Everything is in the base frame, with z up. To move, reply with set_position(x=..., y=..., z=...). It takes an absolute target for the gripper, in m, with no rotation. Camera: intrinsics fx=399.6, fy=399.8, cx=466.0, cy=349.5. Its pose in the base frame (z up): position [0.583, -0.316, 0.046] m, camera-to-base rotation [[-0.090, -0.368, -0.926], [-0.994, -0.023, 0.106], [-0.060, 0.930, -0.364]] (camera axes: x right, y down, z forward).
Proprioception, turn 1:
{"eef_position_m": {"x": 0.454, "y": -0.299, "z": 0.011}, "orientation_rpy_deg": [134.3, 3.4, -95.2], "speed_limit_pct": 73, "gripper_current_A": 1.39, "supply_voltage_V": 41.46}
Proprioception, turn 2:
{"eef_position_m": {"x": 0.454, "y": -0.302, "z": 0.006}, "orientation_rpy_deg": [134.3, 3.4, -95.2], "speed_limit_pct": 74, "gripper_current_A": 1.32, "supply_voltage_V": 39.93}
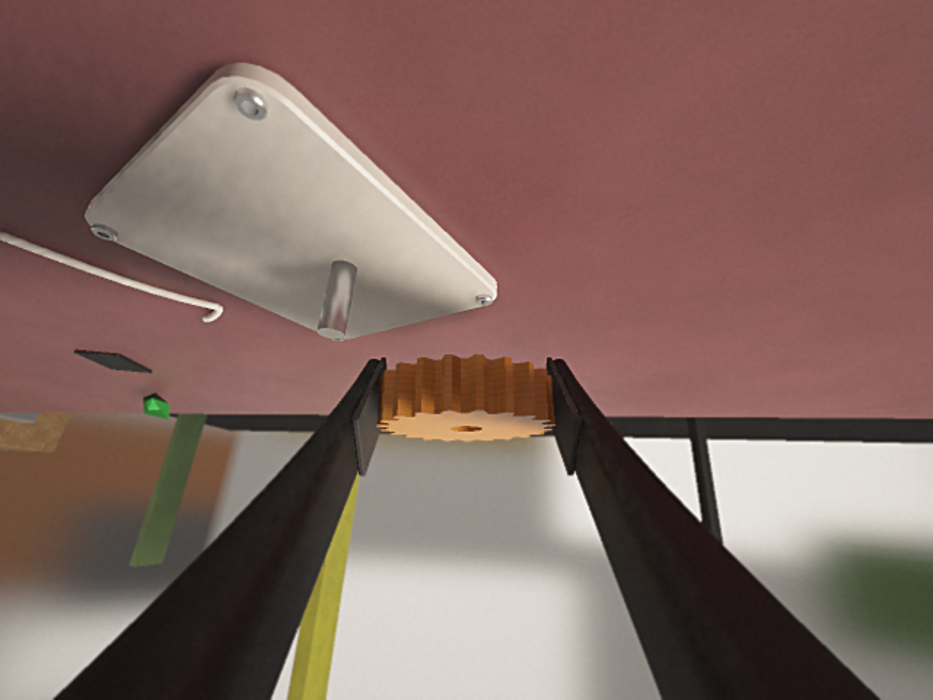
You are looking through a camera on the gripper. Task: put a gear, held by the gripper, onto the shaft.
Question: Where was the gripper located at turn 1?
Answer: {"x": 0.454, "y": -0.299, "z": 0.011}
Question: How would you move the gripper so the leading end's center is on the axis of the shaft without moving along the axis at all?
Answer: set_position(x=0.476, y=-0.265, z=0.006)
